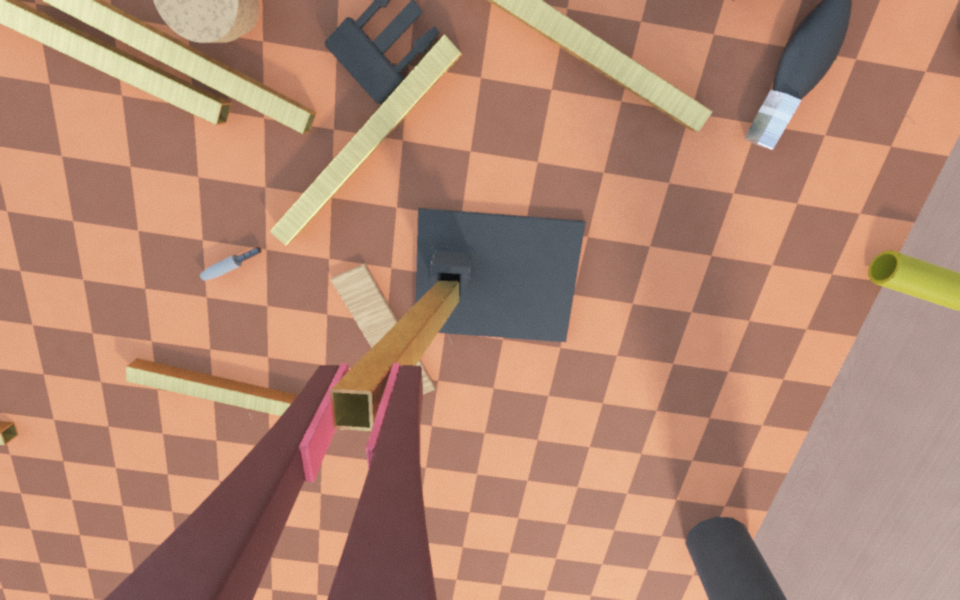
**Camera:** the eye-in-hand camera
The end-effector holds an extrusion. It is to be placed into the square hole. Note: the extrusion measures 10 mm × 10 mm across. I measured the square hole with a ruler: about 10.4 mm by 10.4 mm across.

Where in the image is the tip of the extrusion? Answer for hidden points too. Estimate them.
[448, 291]
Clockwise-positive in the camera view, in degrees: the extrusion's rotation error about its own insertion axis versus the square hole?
-5°
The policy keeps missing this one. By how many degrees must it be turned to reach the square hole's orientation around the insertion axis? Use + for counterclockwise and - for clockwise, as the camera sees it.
-5°
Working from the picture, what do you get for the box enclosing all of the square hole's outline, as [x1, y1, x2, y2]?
[437, 272, 460, 294]
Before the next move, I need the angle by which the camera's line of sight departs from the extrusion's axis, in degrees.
17°
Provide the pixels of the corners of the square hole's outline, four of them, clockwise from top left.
[438, 272], [460, 274], [459, 294], [437, 293]
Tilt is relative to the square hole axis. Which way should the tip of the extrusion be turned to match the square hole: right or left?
Left
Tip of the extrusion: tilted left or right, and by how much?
Right by 8°
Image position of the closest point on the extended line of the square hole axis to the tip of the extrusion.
[448, 288]
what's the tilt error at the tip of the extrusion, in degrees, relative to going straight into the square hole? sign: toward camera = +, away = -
-8°
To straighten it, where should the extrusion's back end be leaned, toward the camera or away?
It should be leaned away from the camera.
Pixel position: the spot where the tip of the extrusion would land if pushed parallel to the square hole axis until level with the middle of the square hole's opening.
[448, 287]
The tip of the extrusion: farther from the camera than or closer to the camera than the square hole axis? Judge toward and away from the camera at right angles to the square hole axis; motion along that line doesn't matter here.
Farther
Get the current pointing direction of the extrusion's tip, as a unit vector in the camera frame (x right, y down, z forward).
[0.12, -0.24, 0.96]
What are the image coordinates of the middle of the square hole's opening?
[448, 283]
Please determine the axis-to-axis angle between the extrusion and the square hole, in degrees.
12°
